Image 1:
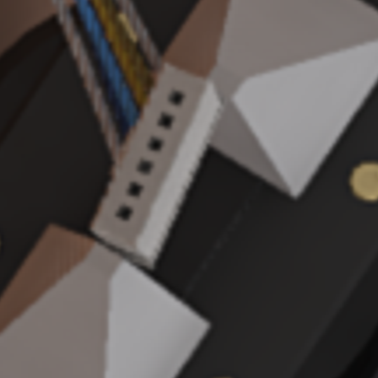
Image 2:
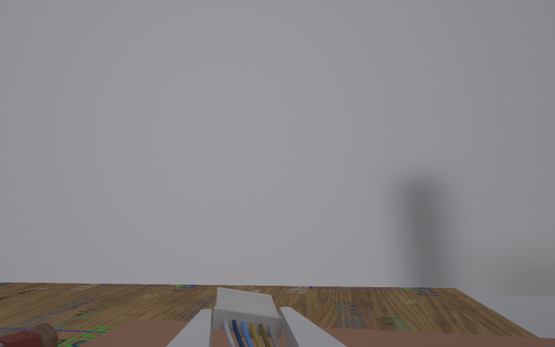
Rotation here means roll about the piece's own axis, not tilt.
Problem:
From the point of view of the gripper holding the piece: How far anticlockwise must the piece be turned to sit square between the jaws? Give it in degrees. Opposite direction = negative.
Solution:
10
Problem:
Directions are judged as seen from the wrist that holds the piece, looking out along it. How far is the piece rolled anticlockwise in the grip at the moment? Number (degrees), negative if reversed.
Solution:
-10
